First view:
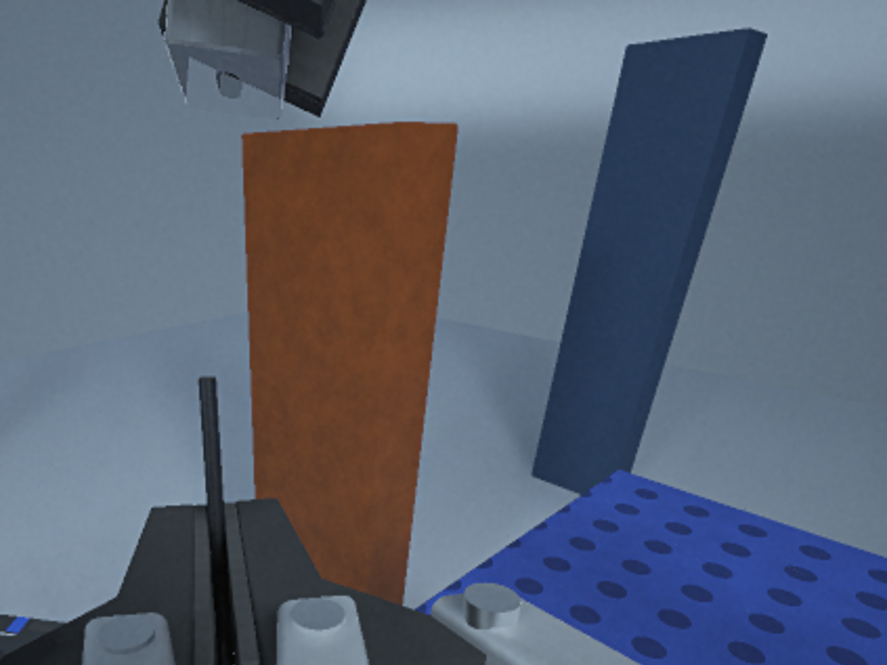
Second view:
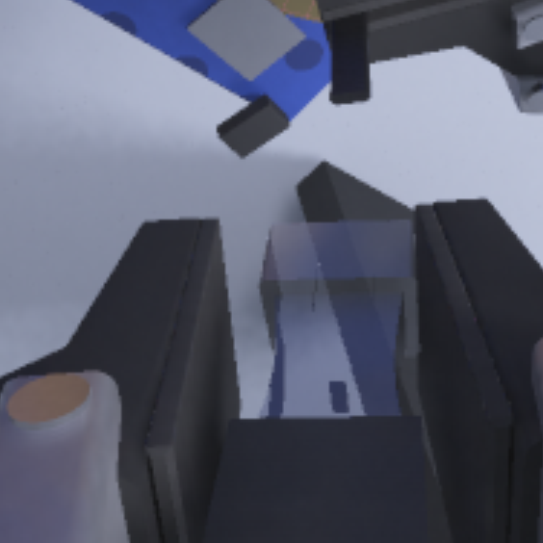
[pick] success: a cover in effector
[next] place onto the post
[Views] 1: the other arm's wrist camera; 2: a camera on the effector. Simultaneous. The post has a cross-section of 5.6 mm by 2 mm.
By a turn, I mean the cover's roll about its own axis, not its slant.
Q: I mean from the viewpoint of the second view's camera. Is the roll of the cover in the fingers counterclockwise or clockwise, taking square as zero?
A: counterclockwise
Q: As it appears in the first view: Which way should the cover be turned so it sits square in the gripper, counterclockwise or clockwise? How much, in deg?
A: 3.0° counterclockwise
